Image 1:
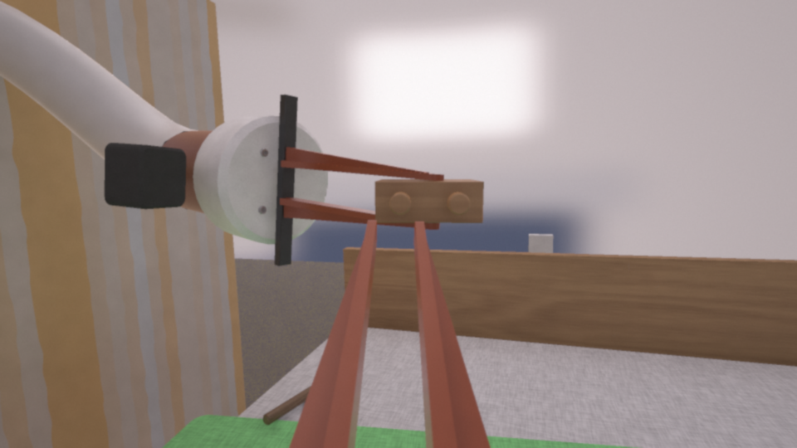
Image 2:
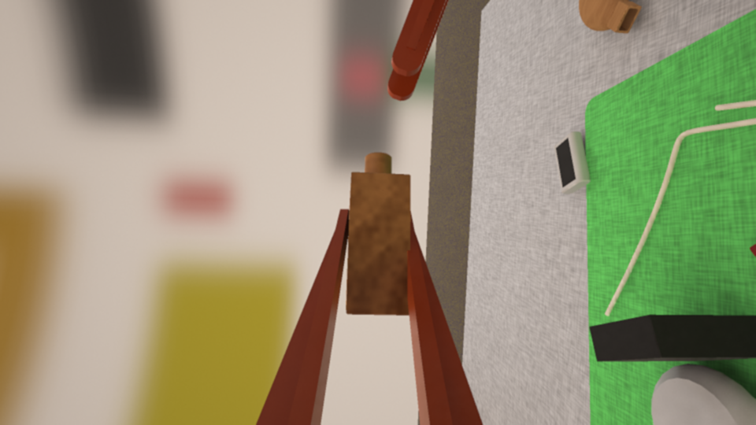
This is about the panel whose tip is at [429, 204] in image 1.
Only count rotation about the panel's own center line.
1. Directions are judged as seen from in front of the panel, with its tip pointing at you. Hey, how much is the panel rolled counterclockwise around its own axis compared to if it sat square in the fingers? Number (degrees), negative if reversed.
4
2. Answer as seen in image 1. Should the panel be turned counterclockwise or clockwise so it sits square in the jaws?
Clockwise
